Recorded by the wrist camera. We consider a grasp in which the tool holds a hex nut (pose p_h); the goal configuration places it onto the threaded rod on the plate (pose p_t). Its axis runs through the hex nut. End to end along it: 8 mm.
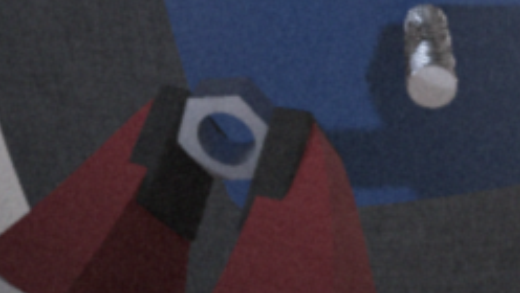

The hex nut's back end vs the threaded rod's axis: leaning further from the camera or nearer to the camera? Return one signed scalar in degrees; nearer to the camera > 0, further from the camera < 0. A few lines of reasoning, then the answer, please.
Leading end at (236, 117)
10 mm back along its center line: (224, 143)
If it were straight, that would be at (224, 147)
The difference has a component of 3.6 px nearer to the camera
At about 4.65 px/mm, that's 3.6 / 4.65 = 0.8 mm
Its back end leans asin(0.8 / 10) = 5° that way, so its leading end points further from the camera
Answer: 5

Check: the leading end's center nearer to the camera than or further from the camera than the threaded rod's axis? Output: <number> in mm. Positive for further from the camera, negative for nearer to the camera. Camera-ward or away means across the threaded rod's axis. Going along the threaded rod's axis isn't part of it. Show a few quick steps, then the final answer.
Leading end at (236, 117), threaded rod at (432, 87)
Gap along the axis ≈ 8.4 mm
Pushed straight on, it lands at (245, 94)
Its miss has a component of 48.2 px further from the camera
Scale that way ≈ 4.42 px/mm
Offset = 48.2 / 4.42 = 10.9 mm
Answer: 10.9

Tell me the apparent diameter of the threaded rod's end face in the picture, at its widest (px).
50

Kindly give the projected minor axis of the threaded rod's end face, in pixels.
43
